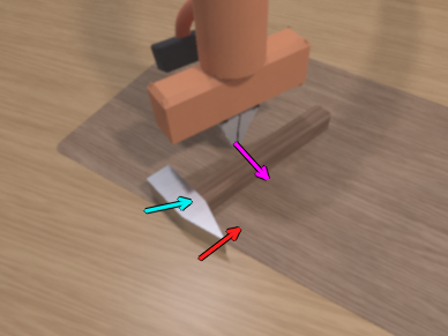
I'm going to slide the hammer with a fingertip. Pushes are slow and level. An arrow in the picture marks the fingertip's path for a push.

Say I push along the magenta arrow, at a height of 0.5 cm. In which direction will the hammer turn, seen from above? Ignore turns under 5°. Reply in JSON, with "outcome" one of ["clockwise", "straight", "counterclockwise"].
{"outcome": "clockwise"}
